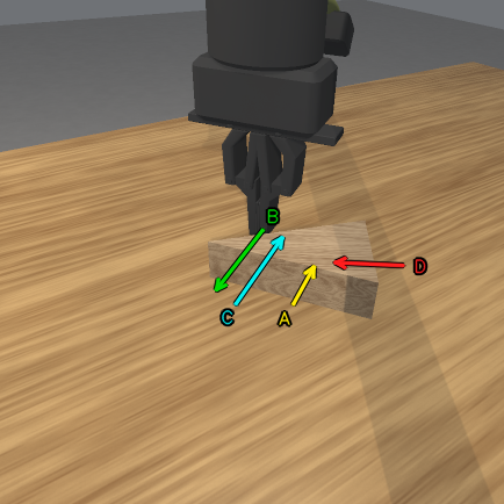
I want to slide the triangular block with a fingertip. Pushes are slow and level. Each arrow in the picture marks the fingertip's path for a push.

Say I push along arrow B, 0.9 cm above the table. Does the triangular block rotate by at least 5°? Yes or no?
Yes
